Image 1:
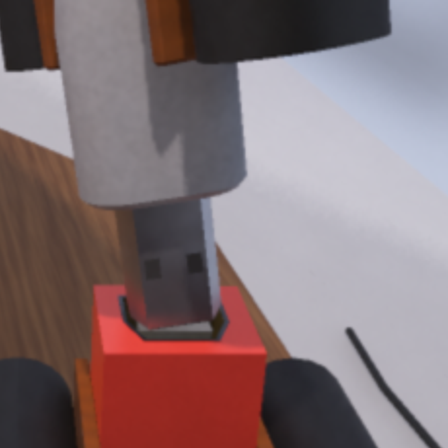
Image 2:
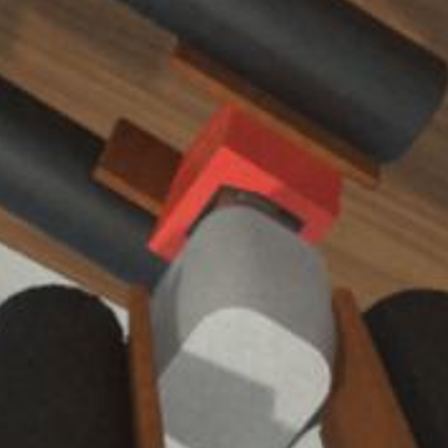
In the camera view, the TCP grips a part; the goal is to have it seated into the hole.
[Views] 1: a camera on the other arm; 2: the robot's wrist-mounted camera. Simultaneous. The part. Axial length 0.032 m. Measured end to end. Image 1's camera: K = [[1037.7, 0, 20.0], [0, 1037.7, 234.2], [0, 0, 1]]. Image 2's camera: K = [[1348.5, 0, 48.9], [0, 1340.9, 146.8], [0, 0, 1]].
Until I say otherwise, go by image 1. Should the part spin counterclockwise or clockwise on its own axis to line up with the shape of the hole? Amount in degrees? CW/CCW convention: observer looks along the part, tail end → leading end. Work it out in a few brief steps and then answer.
Across its leading end, its midline runs from (130, 315) to (220, 302)
Matched to the hole, that would run from (130, 315) to (220, 302)
So it's rolled about 0°
=> 0°
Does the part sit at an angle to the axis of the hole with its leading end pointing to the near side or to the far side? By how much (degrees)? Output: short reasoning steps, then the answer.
If it were straight, the part would be seen about 63° from end-on
It's seen about 64° from end-on
Its tail end leans 64 - 63 = 1° to the far side, so its leading end points to the near side
=> Near side, 1°
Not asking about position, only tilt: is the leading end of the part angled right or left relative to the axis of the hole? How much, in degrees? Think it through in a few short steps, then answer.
Leading end at (175, 308)
20 mm back along its center line: (149, 89)
If it were straight, that would be at (190, 88)
The difference has a component of 41.1 px left
At about 12.39 px/mm, that's 41.1 / 12.39 = 3.3 mm
Its tail end leans asin(3.3 / 20) = 9° that way, so its leading end points right
=> Right, 9°
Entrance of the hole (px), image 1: (174, 317)
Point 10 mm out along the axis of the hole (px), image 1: (182, 213)
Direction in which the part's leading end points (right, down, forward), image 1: [0.16, 0.92, 0.35]
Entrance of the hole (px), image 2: (240, 233)
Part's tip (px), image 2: (239, 237)
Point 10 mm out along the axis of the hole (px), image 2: (226, 284)
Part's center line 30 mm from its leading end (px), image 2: (238, 381)
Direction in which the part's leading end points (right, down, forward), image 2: [0.14, -0.30, 0.95]
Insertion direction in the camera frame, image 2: [0.25, -0.40, 0.88]
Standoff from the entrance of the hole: 0.8 mm
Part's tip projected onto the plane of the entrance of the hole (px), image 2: (240, 233)
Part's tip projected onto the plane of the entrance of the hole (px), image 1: (174, 317)
